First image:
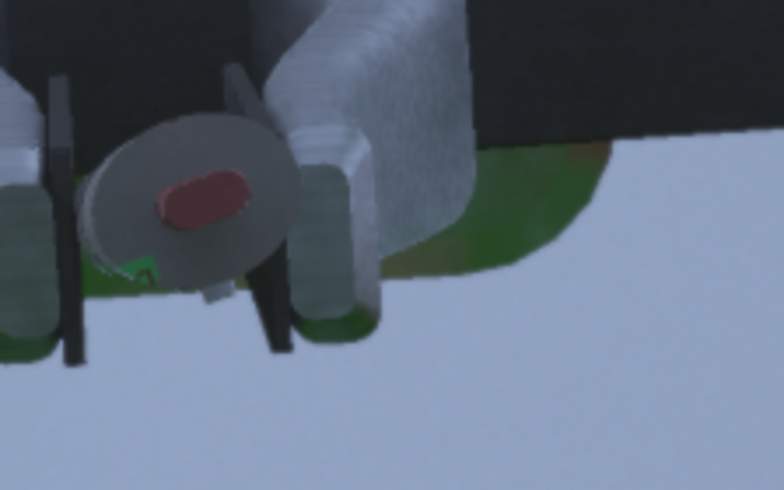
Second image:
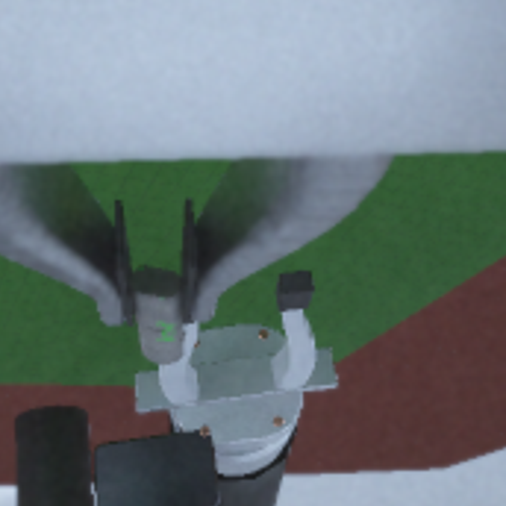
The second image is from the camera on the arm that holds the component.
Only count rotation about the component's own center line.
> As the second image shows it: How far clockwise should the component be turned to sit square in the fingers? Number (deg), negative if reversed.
-16
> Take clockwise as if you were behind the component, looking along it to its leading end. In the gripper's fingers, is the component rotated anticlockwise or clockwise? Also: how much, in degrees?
Clockwise, 16°
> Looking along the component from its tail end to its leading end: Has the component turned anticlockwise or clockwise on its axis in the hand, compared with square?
Clockwise
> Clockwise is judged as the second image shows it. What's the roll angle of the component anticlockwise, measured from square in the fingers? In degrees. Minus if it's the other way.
-16
